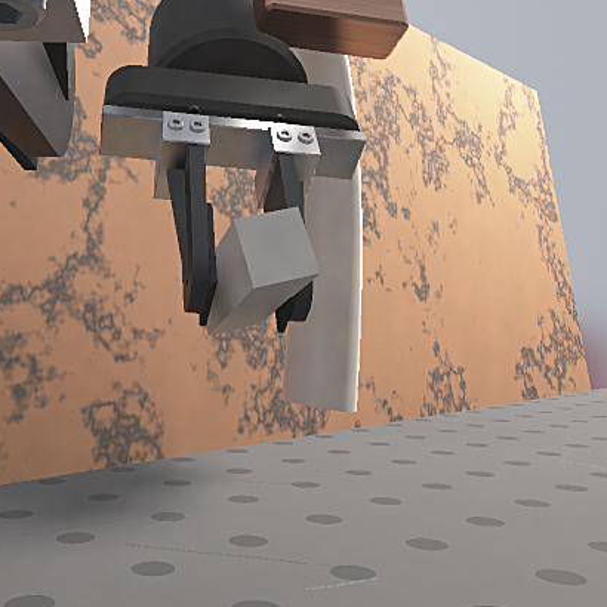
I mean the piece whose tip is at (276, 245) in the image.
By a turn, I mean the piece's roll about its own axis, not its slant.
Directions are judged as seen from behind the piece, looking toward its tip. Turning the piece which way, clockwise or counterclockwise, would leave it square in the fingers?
Counterclockwise
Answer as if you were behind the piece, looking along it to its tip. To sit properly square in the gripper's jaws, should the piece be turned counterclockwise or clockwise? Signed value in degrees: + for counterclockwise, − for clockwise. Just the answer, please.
+17
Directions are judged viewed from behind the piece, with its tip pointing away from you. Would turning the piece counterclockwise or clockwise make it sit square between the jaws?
Counterclockwise
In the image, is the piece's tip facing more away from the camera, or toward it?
Toward
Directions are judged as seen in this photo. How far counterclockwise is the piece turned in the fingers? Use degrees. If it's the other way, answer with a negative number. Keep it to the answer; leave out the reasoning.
+17
